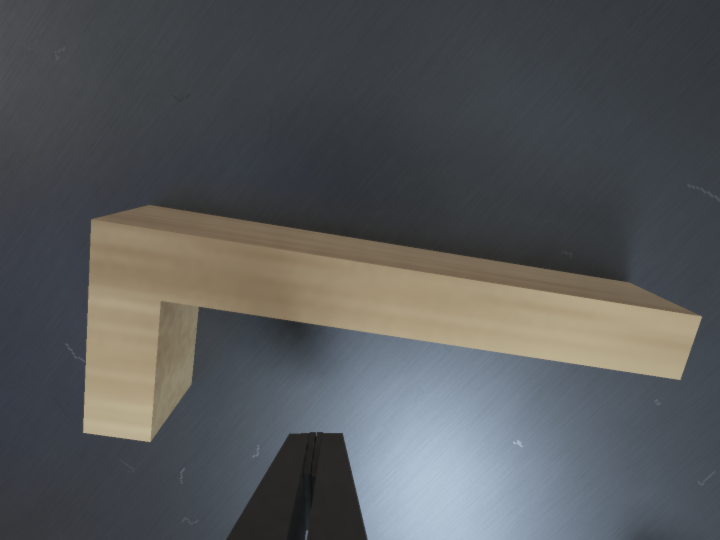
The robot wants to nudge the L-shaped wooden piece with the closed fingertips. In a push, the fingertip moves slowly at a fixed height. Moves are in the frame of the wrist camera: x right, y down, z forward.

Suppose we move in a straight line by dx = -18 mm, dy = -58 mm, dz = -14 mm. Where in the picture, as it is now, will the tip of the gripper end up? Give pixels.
(228, 221)

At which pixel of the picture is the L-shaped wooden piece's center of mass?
(342, 297)

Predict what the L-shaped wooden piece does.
It slides, and turns clockwise by about 20° (seen from above).

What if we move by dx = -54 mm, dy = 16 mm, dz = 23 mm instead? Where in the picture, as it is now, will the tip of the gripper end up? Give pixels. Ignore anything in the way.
(143, 479)

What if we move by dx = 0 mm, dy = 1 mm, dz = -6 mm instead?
(314, 469)

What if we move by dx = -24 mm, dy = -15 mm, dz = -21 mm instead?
(192, 424)
